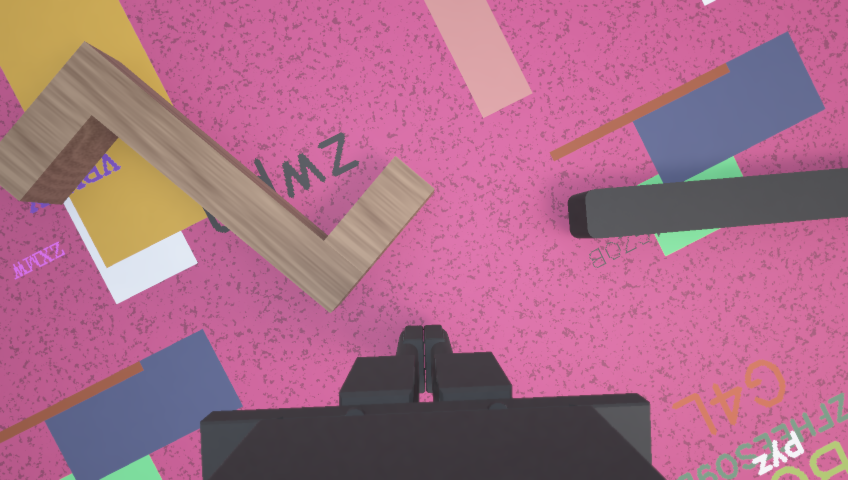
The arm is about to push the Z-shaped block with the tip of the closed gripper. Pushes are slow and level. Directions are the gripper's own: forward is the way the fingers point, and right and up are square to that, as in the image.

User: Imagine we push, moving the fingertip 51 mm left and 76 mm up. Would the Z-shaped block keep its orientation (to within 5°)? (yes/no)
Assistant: no
